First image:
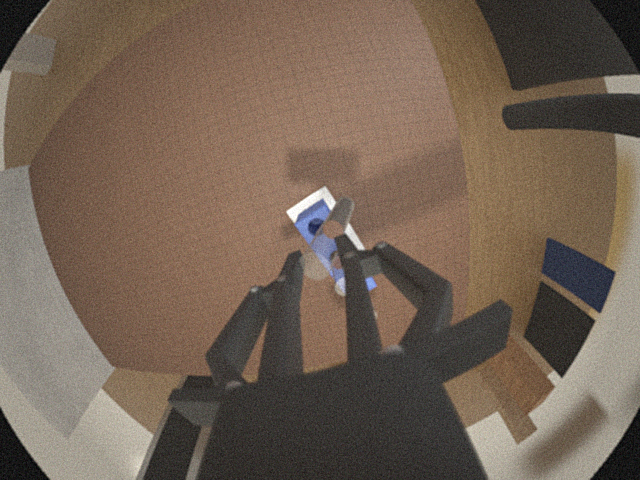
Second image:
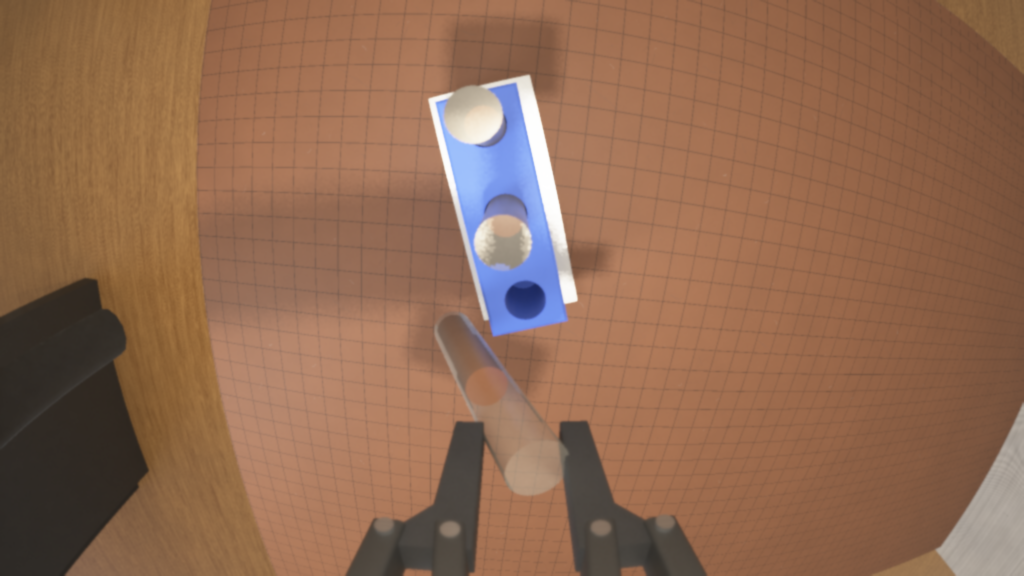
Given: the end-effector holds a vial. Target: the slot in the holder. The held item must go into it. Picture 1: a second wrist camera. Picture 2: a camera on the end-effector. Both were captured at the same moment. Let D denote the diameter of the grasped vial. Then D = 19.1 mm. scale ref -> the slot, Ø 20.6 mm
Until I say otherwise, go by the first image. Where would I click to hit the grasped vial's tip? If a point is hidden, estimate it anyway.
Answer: [345, 204]
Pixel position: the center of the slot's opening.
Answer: [317, 227]
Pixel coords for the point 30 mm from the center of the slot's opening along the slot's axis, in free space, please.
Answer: [317, 235]
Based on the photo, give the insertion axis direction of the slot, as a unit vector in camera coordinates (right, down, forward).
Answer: [-0.03, -0.32, 0.95]
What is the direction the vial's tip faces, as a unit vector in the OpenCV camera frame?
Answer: [0.25, -0.45, 0.86]
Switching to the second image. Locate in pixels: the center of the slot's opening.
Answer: [525, 300]
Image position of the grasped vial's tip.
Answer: [452, 329]
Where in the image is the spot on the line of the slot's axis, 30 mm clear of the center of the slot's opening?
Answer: [527, 323]
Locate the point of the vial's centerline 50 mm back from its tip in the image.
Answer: [476, 370]
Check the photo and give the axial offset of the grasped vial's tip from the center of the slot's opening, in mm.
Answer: 4.3 mm
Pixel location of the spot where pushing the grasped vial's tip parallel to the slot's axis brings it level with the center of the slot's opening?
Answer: [453, 325]
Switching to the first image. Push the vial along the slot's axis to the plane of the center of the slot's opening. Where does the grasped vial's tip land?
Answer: [344, 203]
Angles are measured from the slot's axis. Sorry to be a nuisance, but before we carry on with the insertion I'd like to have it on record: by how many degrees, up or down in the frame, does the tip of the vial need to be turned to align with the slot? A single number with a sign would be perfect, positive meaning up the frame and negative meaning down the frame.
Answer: -9°
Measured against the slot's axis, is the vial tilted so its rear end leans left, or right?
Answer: left
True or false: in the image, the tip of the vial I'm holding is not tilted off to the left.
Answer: True
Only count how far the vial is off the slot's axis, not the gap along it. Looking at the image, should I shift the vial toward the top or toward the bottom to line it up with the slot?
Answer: Shift it toward the bottom of the image.
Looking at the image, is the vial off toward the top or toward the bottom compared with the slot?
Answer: It's off toward the top of the image.
